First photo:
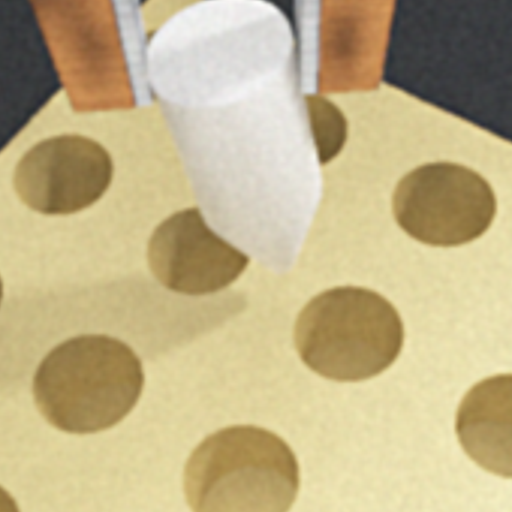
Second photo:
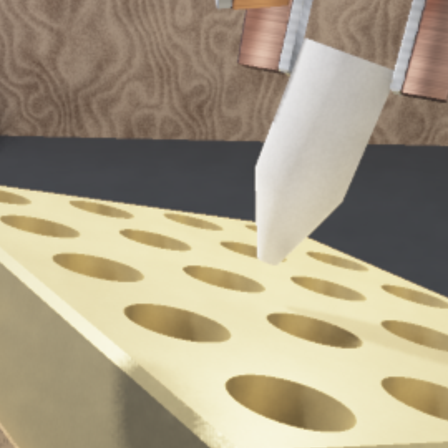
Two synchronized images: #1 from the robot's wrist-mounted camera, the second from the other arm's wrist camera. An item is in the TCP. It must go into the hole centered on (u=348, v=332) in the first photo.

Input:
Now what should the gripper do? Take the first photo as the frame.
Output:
Swing the item's back end 7 deg right and 3 deg closer to the camera, pivoting on its tip. Move the item 13 mm right and 11 mm closer to the camera. Then guide it straight in.
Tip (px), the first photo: x=280, y=263
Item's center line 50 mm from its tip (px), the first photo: x=219, y=56
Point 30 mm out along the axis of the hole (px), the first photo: x=350, y=244
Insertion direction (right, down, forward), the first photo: [0.04, 0.36, 0.93]
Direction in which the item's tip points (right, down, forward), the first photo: [0.16, 0.39, 0.91]
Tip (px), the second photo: x=267, y=260
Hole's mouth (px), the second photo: x=224, y=278
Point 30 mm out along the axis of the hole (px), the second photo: x=252, y=169
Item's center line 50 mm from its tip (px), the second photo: x=349, y=59
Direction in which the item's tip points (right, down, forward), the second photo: [-0.31, 0.85, 0.42]
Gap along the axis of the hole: 10 mm
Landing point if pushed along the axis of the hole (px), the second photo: x=257, y=299
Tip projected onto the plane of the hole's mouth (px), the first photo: x=283, y=291
